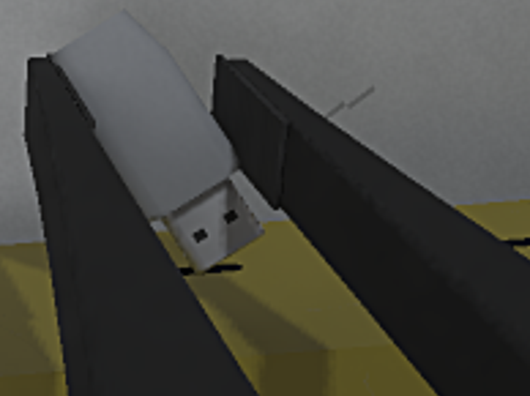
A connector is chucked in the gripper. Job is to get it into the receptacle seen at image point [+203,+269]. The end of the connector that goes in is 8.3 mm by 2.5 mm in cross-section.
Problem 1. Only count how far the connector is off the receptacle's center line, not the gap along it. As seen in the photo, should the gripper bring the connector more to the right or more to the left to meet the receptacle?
It should bring it more to the left.
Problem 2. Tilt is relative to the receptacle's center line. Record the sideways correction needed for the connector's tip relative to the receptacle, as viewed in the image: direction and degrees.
Left, 29°
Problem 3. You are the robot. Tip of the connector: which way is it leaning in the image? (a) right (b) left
a
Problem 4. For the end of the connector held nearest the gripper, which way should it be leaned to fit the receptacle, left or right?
right
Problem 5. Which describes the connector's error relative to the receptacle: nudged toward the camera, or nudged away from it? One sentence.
It's nudged toward the camera.
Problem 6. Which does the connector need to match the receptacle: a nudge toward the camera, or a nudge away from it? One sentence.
It needs a nudge away from the camera.
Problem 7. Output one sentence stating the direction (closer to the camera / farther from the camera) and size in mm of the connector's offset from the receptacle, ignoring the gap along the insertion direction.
The connector is 13.0 mm closer to the camera.
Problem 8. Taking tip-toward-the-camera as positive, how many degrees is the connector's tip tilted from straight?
9 degrees
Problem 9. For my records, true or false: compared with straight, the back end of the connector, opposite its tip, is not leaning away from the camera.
False
